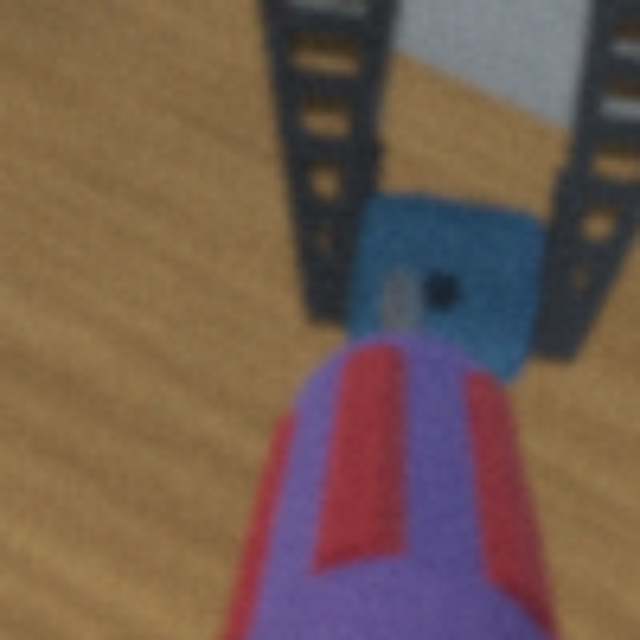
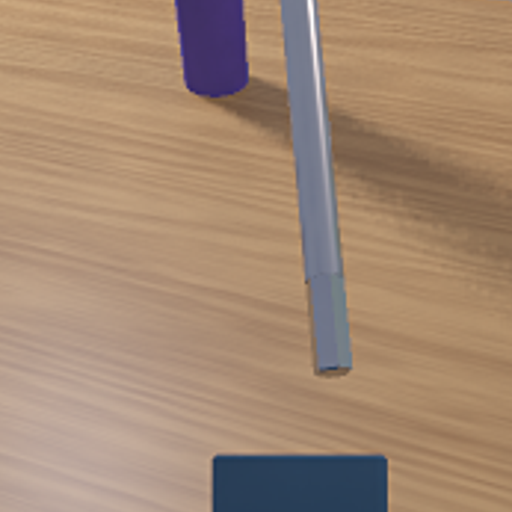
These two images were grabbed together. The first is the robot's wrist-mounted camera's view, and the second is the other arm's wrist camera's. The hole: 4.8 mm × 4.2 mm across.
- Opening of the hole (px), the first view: [441, 292]
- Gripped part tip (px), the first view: [404, 284]
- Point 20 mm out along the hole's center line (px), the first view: [430, 302]
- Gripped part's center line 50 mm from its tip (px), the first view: [401, 405]
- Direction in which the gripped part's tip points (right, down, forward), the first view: [0.00, -0.17, 0.98]
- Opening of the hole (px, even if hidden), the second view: [299, 458]
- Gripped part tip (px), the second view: [333, 373]
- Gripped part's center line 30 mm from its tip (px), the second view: [308, 106]
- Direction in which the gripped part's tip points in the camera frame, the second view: [0.08, 0.97, -0.22]
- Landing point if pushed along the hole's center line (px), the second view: [333, 457]
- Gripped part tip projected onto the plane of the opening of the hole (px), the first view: [409, 280]
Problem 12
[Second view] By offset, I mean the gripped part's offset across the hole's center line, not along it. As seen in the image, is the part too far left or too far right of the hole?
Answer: Too far right
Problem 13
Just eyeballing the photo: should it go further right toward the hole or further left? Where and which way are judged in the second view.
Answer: It should go further left.
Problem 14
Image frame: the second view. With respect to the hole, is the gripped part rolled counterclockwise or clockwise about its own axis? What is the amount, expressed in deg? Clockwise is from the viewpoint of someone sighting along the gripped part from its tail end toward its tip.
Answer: Unclear from this view: probably between 25 degrees clockwise and 9 degrees counterclockwise. I'd look again from closer, or from another side.
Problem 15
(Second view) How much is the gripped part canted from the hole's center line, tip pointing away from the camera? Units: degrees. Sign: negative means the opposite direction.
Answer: -7
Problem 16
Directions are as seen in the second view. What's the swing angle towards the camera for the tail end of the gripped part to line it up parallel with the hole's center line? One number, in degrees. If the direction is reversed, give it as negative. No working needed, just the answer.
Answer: 7
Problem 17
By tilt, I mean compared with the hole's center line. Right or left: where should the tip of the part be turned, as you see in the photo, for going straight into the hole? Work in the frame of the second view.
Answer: left
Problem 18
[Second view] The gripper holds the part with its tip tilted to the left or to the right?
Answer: The tip is tilted to the right.
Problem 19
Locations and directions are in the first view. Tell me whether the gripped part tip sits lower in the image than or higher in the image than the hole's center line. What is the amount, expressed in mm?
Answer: Higher, 1 mm
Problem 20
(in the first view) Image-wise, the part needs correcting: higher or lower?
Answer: Lower
